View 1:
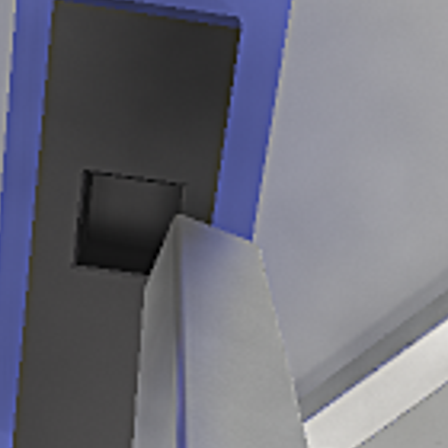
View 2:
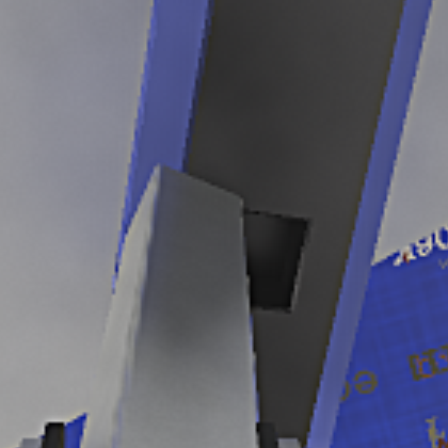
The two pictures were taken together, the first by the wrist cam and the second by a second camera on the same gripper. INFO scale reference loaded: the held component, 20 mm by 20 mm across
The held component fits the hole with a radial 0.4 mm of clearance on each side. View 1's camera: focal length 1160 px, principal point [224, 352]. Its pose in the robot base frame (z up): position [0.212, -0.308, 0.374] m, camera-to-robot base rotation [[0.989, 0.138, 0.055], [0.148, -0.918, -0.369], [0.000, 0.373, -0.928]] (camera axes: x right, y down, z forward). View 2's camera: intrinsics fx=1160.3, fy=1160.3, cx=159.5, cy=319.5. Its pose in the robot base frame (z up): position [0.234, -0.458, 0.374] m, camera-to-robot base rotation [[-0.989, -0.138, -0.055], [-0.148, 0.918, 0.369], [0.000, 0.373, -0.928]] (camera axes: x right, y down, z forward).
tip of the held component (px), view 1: [201, 270]
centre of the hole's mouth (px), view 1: [128, 227]
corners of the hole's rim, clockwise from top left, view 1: [85, 173], [183, 187], [170, 279], [75, 266]
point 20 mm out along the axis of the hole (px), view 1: [121, 254]
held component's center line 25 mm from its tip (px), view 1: [204, 307]
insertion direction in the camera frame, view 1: [0.00, -0.37, 0.93]
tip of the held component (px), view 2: [182, 221]
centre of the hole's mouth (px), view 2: [253, 260]
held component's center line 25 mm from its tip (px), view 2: [179, 259]
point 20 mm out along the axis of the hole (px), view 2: [260, 292]
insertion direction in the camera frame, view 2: [0.00, -0.37, 0.93]
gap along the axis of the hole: 1.0 mm
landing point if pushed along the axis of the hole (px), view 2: [182, 219]
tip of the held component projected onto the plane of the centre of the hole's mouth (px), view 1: [201, 268]

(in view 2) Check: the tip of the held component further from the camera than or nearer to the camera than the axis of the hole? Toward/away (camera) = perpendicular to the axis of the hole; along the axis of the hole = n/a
nearer

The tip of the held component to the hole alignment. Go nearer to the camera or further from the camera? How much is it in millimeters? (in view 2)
11.8 mm further

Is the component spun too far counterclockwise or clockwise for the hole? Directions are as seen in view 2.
Clockwise

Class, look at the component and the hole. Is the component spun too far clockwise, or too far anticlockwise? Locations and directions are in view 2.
clockwise

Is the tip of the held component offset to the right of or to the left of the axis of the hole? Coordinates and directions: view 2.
left

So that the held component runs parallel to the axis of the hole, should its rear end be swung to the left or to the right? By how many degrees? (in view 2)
2° right
